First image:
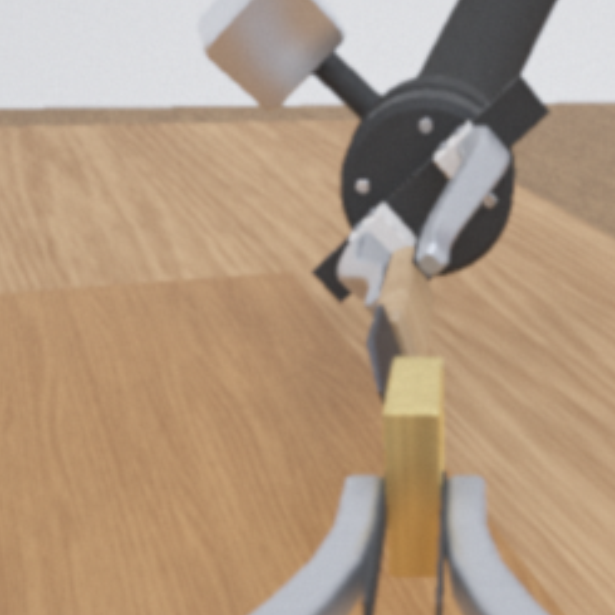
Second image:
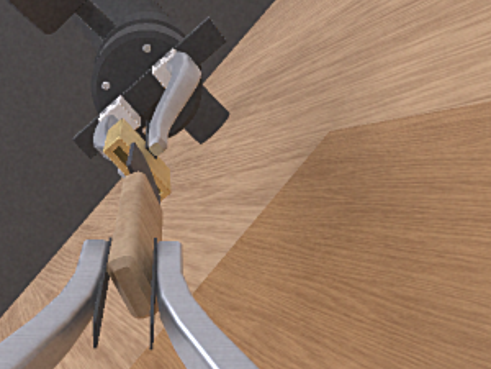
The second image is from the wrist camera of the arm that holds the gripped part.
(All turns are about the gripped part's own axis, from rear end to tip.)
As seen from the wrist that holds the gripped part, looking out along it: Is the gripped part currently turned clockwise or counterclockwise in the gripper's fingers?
Counterclockwise
